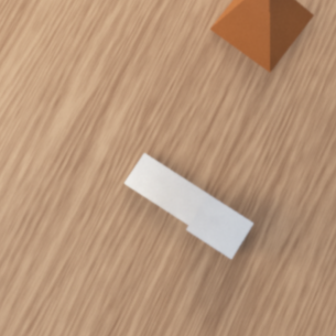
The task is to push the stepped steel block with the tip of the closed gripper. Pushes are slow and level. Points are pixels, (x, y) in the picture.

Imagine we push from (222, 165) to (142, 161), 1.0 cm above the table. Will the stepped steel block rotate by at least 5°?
Yes

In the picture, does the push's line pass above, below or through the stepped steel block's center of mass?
Above it

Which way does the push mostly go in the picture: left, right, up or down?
left
